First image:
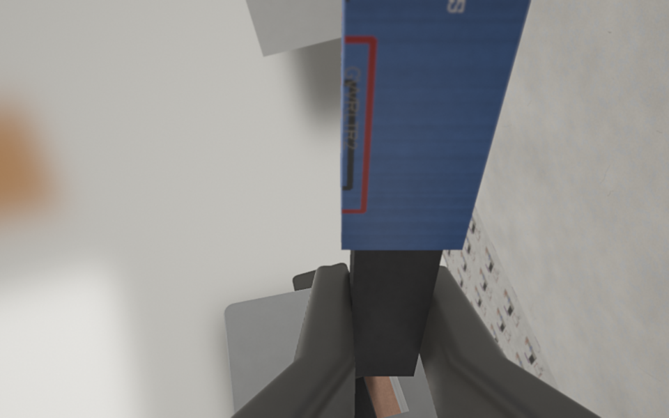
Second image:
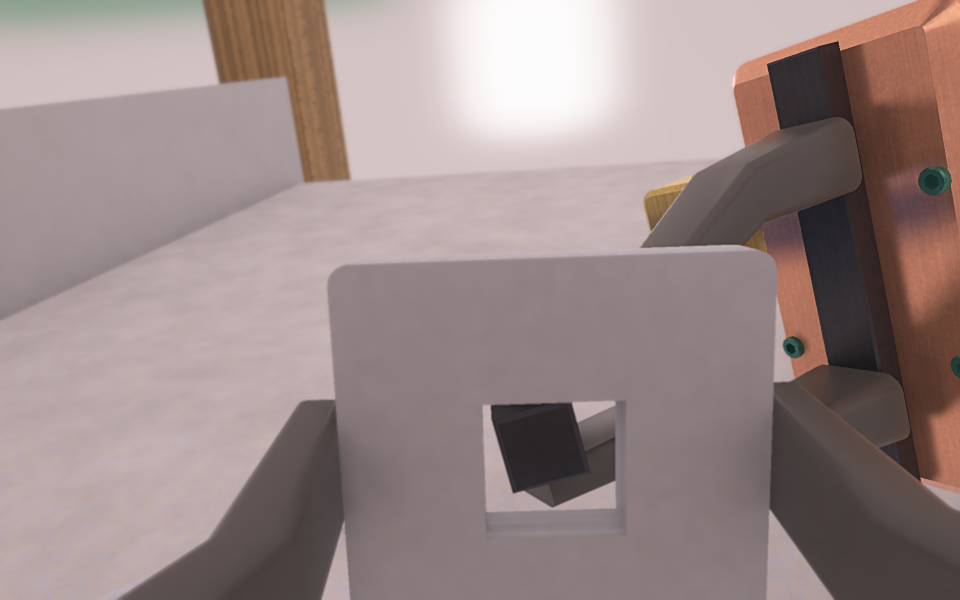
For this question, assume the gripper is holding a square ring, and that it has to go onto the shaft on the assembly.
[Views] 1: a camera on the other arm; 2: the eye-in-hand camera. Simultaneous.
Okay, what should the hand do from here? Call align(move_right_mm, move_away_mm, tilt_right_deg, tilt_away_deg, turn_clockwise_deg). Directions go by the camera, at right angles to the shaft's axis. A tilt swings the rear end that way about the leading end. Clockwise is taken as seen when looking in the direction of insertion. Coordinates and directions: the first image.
align(3.7, 1.6, 0, -1, -14)
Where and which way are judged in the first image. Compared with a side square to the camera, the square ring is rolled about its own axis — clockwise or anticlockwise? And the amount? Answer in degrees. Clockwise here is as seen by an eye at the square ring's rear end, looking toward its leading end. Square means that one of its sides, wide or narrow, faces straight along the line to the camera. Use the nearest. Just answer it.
Clockwise, 19 degrees
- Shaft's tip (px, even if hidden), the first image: [379, 349]
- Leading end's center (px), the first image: [356, 381]
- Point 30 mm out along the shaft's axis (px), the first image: [370, 417]
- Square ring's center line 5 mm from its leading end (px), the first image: [355, 392]
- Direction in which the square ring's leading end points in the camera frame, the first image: [0.00, -0.71, -0.71]
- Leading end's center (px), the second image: [549, 448]
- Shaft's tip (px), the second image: [541, 448]
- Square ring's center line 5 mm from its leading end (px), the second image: [553, 464]
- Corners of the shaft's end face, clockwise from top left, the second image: [497, 424], [567, 405], [585, 471], [516, 490]
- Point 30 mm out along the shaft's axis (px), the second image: [568, 562]
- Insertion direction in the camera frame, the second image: [0.00, -0.17, 0.99]
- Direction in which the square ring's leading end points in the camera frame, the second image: [0.01, -0.17, 0.99]
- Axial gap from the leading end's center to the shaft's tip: 10.4 mm
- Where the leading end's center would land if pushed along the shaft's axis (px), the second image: [542, 420]
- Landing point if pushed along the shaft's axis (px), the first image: [358, 354]
